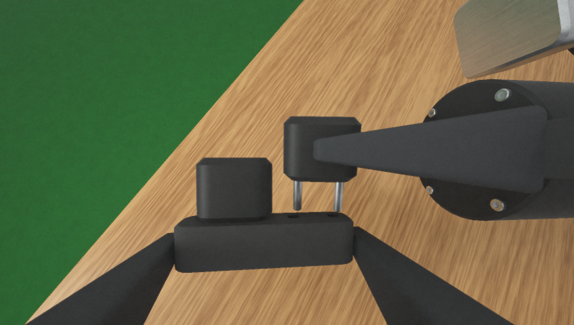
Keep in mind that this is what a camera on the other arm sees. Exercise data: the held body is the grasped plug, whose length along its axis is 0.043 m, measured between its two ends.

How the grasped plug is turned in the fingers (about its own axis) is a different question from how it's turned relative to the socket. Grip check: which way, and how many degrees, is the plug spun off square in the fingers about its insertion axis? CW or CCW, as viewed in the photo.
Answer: CW 8°

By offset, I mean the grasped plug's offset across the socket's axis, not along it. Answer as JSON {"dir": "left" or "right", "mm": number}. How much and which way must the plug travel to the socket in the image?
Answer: {"dir": "left", "mm": 1.8}

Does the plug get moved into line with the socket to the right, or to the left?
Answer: left

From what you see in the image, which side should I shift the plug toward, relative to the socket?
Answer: The left

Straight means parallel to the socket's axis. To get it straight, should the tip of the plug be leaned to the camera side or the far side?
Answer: Lean it 11° to the camera side.

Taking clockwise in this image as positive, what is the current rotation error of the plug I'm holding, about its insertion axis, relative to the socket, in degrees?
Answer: +8°

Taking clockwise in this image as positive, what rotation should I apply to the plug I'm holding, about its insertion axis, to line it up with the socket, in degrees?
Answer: -8°

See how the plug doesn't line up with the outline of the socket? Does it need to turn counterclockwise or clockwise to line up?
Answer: counterclockwise

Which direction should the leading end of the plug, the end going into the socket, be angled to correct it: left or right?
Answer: right
